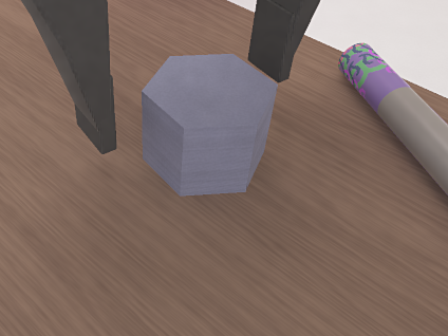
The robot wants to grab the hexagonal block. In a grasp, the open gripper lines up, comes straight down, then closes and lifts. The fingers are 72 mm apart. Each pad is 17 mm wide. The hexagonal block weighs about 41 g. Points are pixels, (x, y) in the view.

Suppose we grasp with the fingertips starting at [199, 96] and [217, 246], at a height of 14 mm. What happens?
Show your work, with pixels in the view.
Way in: a finger hits the hexagonal block at [177, 56].
Answer: A finger hits the hexagonal block on the way in.
